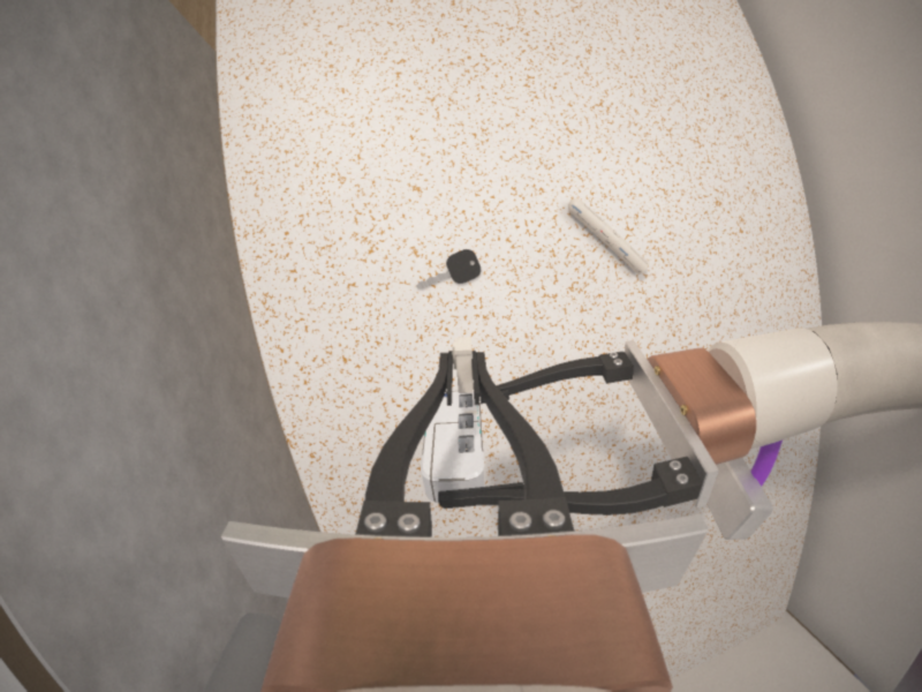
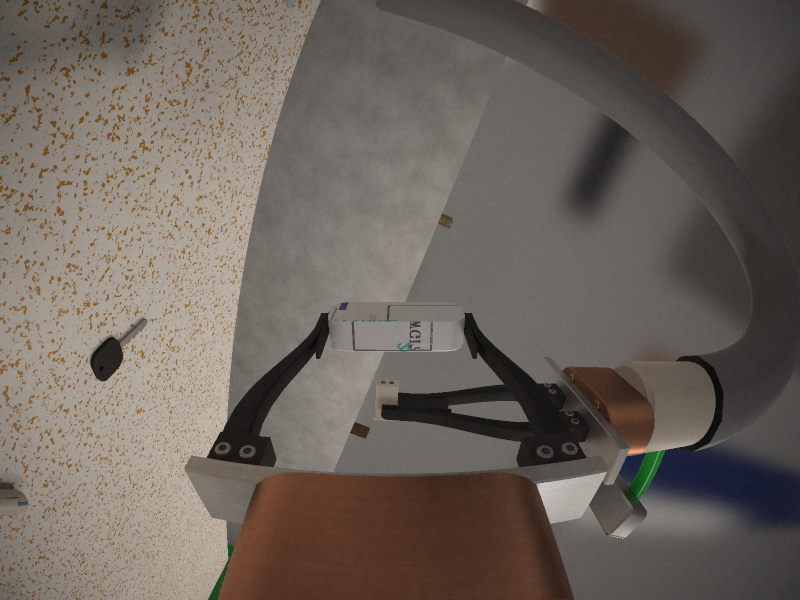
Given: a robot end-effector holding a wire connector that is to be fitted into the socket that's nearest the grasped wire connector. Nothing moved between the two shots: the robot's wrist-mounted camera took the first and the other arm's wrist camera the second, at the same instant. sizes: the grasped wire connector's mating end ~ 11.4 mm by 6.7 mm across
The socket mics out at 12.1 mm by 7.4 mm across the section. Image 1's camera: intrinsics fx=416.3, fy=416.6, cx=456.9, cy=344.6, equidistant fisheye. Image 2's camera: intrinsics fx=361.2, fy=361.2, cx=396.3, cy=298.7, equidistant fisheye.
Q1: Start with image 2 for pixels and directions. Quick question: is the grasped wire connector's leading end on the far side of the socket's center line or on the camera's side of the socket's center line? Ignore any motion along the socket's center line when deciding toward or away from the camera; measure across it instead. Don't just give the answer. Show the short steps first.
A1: Image 2: tip at (387, 382), socket at (386, 345)
Image 1: tip at (465, 386), socket at (465, 420)
Let g be the gap along the axis, d the offset away from image 2's camera, and s the offset to the right in image 2
s ≈ 0.4 mm
In image 2 it looks 19.0 mm out along the axis: 0.9 g - 0.43 d = 19.0
In image 1 it looks 1.3 mm across the axis (right is positive): -1.0 d - 0.08 s = 1.3
Solving: g = 20.5 mm, d = -1.3 mm
So: Camera's side
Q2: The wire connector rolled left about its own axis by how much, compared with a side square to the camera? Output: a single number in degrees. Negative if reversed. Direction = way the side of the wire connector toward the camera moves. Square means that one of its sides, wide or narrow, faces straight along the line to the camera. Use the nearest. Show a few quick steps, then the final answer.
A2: Across its tip, its midline runs from (376, 381) to (398, 383)
Square to the camera, that would run from (376, 382) to (398, 383)
So it's rolled about 1° left
So: 1
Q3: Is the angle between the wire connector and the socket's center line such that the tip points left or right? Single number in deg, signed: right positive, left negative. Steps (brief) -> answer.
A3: Tip at (387, 382)
10 mm back along its center line: (386, 398)
If it were straight, that would be at (387, 398)
The difference has a component of 1.0 px left
At about 1.9 px/mm, that's 1.0 / 1.9 = 0.5 mm
Its tail end leans asin(0.5 / 10) = 3° that way, so its tip points right
So: 3
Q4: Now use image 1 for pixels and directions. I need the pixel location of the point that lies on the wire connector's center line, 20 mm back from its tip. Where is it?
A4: (463, 347)
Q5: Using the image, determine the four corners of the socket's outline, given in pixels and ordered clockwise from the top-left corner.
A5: (458, 413), (473, 412), (473, 428), (458, 429)
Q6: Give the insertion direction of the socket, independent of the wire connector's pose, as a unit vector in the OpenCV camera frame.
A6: [0.08, 0.87, 0.48]
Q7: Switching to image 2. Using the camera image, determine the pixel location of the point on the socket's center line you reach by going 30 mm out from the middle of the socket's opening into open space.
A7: (387, 396)
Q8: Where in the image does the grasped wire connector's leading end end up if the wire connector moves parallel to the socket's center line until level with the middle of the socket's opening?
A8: (387, 347)
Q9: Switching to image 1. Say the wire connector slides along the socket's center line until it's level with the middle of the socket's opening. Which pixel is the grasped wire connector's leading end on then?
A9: (468, 421)
